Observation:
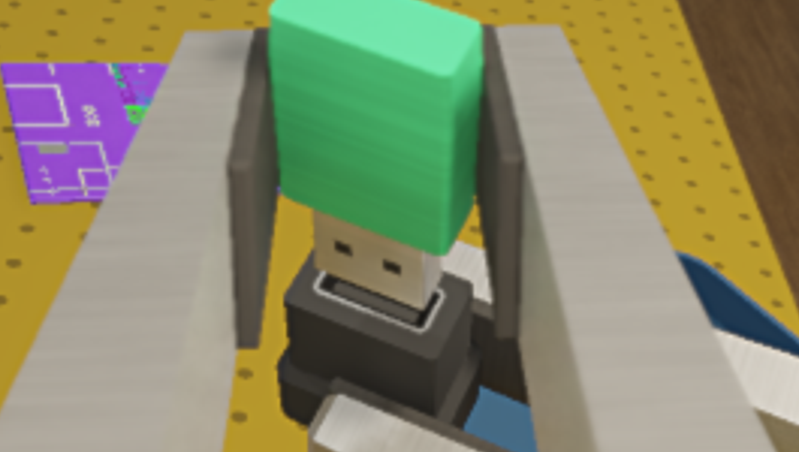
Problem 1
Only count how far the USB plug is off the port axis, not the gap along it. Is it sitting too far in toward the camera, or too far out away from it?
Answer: Too far in toward the camera
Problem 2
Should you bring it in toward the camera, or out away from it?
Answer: Out away from it
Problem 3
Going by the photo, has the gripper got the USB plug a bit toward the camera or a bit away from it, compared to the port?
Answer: A bit toward the camera, 3.6 mm.
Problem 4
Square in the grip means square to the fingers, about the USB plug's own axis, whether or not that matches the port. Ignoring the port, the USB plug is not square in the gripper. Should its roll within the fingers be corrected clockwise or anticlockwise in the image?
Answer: Anticlockwise
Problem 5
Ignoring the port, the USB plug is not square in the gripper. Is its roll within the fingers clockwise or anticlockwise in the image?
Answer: Clockwise
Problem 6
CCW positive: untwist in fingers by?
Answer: +27°
